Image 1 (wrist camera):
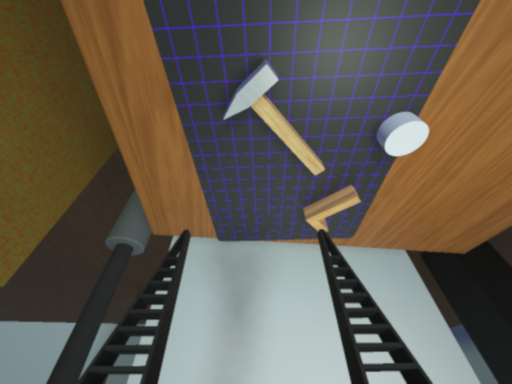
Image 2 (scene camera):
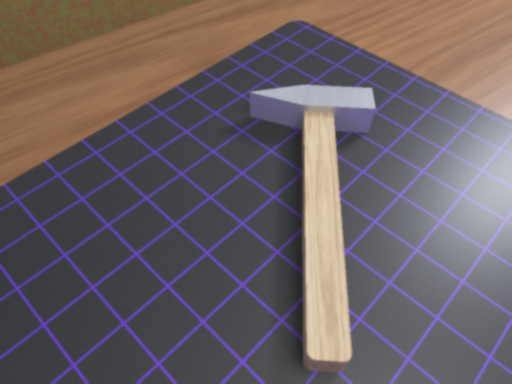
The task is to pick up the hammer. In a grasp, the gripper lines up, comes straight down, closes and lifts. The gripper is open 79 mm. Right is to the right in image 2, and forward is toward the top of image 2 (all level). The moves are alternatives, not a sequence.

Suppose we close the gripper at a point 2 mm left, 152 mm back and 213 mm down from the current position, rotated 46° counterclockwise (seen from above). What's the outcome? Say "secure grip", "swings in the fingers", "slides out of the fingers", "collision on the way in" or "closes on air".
swings in the fingers

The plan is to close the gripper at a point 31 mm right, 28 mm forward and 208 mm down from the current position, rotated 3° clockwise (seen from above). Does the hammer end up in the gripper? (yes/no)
no
